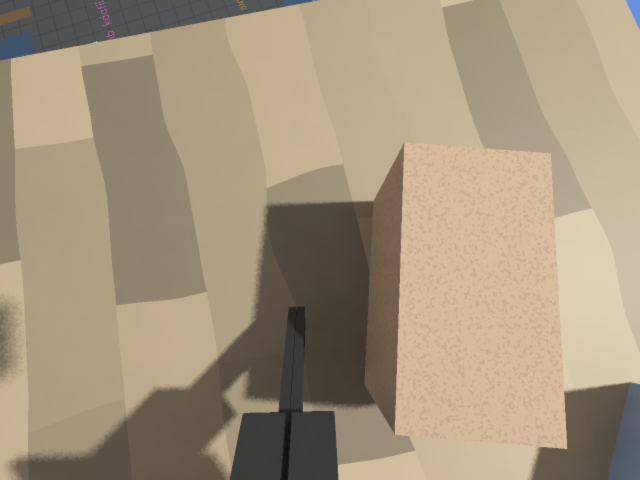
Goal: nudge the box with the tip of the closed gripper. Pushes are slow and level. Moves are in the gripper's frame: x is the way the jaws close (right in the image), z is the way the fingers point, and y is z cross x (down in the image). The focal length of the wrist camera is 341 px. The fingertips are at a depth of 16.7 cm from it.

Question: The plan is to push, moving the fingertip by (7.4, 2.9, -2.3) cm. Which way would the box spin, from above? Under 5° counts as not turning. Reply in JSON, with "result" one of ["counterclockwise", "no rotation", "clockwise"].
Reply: {"result": "counterclockwise"}
